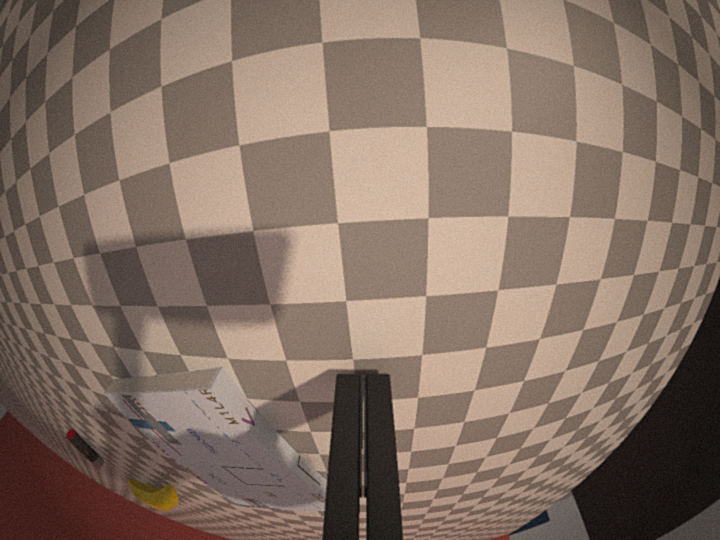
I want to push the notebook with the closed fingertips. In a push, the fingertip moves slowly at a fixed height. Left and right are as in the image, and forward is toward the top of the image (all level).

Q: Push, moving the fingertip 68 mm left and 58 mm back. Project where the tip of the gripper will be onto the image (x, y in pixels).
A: [231, 444]

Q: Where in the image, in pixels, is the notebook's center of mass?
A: [231, 463]

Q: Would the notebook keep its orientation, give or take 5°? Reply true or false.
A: false

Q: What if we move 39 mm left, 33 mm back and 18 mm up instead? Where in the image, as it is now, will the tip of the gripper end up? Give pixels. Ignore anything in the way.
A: [265, 463]

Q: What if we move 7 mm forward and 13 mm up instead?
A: [363, 402]

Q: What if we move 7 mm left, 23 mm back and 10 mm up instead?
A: [345, 441]

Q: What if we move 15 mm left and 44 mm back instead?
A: [328, 443]
